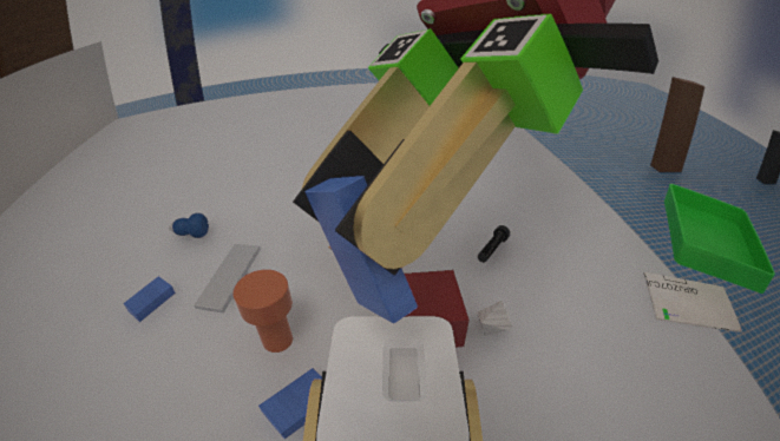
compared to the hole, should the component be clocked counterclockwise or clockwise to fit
clockwise

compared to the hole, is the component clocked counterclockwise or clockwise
counterclockwise

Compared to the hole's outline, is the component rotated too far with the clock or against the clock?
against

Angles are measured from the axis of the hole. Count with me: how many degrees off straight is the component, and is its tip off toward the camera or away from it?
9 degrees, toward the camera.

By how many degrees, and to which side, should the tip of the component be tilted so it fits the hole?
21° to the left

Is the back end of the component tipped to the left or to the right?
left

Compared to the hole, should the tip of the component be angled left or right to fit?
Left.

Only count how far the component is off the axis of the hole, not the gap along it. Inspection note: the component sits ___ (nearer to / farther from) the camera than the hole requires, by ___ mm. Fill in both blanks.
Nearer to, 0.7 mm

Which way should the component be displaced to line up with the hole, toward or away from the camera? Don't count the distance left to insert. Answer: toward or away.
away

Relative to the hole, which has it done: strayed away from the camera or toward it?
toward

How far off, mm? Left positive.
5.4 mm
